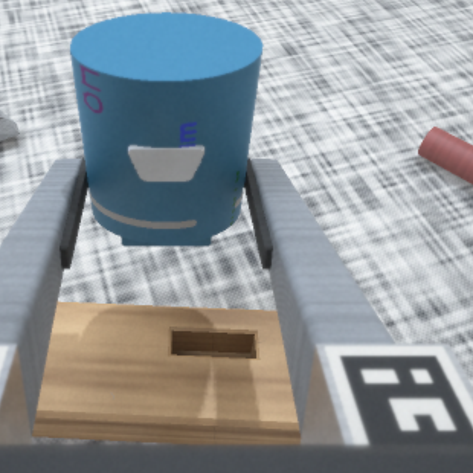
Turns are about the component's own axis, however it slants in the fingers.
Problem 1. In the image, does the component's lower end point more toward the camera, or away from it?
Away

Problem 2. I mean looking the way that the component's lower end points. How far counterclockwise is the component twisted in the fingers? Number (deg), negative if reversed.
0
